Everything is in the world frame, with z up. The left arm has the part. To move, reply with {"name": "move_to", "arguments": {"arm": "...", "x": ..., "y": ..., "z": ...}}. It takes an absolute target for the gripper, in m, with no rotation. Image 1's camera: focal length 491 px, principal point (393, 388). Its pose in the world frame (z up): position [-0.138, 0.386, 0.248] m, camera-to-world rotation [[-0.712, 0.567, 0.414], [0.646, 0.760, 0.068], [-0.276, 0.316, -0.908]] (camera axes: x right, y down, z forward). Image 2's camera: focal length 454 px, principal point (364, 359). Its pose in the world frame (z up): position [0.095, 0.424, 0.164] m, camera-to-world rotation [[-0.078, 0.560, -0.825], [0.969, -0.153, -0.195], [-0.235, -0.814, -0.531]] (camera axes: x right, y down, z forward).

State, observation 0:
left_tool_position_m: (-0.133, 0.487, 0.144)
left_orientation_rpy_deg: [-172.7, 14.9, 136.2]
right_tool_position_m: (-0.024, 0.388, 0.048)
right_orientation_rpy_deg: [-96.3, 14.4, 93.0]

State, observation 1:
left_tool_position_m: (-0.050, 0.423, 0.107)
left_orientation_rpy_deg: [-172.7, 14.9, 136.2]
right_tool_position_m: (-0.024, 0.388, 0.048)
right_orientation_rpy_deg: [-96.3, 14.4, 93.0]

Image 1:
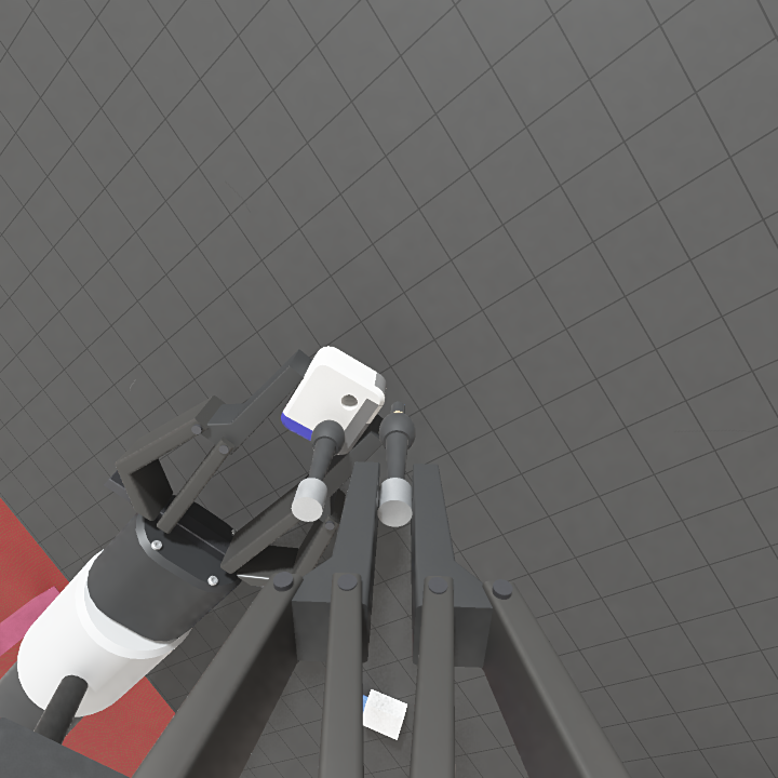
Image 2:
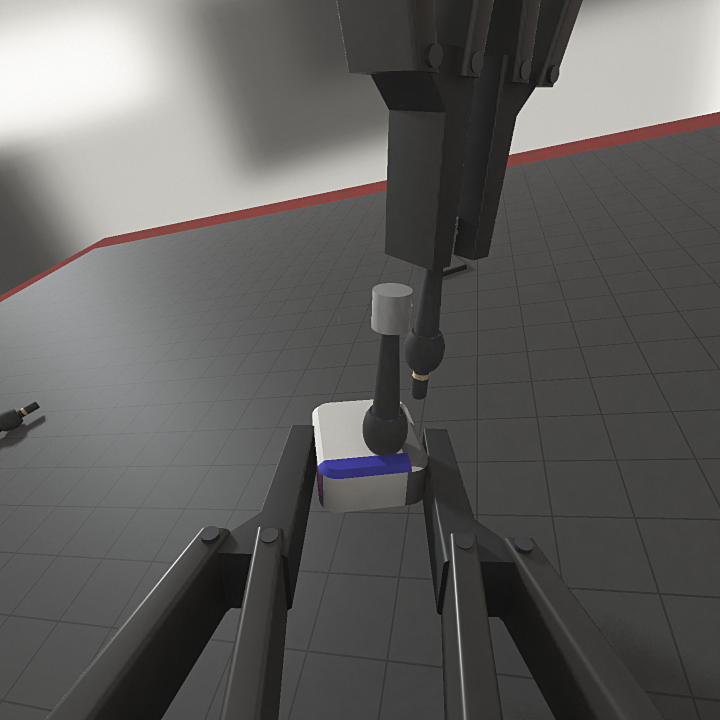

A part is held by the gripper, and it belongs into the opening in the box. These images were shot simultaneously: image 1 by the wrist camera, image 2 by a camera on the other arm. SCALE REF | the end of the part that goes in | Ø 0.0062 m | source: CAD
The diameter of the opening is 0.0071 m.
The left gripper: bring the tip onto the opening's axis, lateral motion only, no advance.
{"name": "move_to", "arguments": {"arm": "left", "x": -0.036, "y": 0.408, "z": 0.112}}
